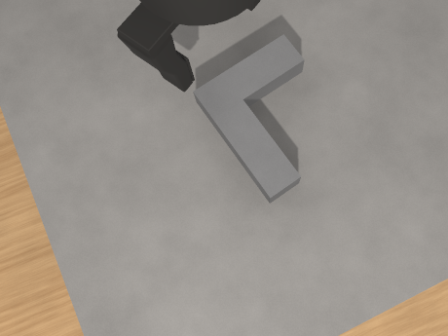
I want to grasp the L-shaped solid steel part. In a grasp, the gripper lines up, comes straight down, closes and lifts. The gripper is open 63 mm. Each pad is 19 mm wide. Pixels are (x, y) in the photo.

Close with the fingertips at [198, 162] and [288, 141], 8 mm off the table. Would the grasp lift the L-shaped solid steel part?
Yes
